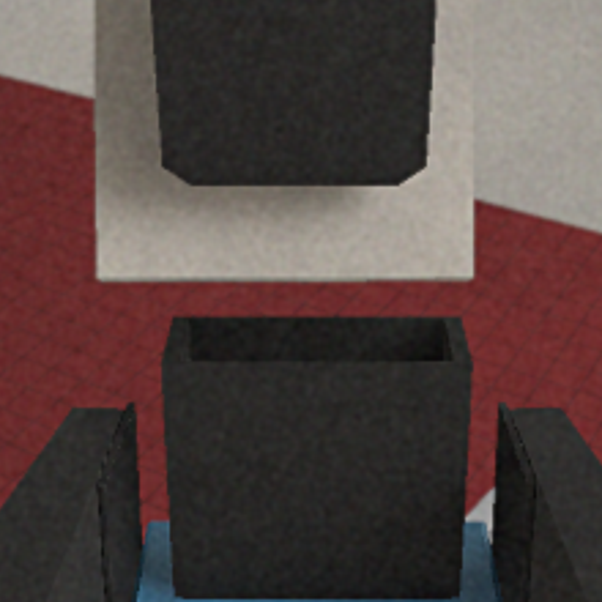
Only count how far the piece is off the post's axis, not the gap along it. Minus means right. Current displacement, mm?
2 mm
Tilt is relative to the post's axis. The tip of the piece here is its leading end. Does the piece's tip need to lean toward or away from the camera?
It needs to lean away from the camera.
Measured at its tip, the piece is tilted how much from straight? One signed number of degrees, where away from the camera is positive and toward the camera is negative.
-14°
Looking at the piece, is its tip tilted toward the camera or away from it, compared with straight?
toward
